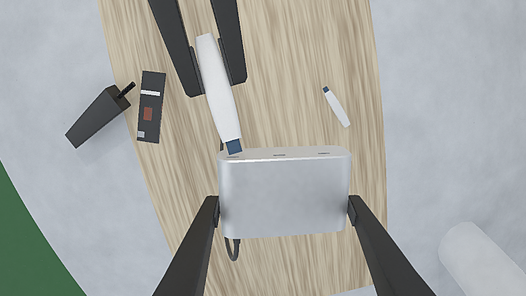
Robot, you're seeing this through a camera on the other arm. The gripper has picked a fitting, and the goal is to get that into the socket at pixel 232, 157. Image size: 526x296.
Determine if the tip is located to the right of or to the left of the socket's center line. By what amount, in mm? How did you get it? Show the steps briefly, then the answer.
Tip at (235, 153), socket at (232, 157)
Gap along the axis ≈ 7.4 mm
Pushed straight in, it lands at (236, 170)
Its miss has a component of 3.1 px right
Scale that way ≈ 2.3 px/mm
Offset = 3.1 / 2.3 = 1.3 mm
So: 1.3 mm right

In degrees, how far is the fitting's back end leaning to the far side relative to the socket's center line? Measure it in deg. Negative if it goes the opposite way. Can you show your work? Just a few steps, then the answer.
If it were straight, the fitting would be seen about 74° from end-on
It's seen about 91° from end-on
Its back end leans 91 - 74 = 17° to the far side, so its tip points to the near side
So: 17

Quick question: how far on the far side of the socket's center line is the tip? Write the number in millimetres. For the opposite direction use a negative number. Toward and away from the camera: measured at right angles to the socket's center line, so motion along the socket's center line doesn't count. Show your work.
Tip at (235, 153), socket at (232, 157)
Gap along the axis ≈ 7.4 mm
Pushed straight in, it lands at (236, 170)
Its miss has a component of 13.7 px to the near side
Scale that way ≈ 0.7 px/mm
Offset = 13.7 / 0.7 = 19.6 mm
So: -19.6

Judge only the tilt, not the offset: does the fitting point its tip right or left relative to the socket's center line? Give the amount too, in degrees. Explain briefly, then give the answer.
Tip at (235, 153)
50 mm back along its center line: (204, 38)
If it were straight, that would be at (232, 25)
The difference has a component of 29.9 px left
At about 2.51 px/mm, that's 29.9 / 2.51 = 11.9 mm
Its back end leans asin(11.9 / 50) = 14° that way, so its tip points right
So: 14° right

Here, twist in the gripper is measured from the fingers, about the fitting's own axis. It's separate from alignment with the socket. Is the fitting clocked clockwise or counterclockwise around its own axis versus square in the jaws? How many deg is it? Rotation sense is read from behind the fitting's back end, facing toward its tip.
Hard to tell from this view: probably between 25° clockwise and 8° counterclockwise. I'd look again from closer, or from another side.
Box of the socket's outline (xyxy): [226, 156, 239, 157]
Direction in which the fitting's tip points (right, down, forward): [0.28, 0.96, 0.02]
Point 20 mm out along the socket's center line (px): (231, 114)
